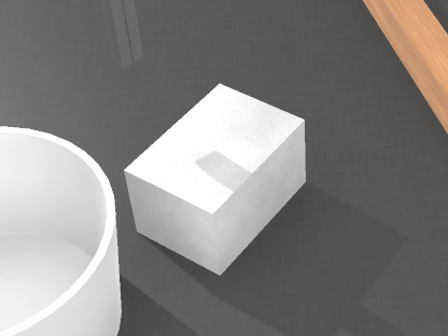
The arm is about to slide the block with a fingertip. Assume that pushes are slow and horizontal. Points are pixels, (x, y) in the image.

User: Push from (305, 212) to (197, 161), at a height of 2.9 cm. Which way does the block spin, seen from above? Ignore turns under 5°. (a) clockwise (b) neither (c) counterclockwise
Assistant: a
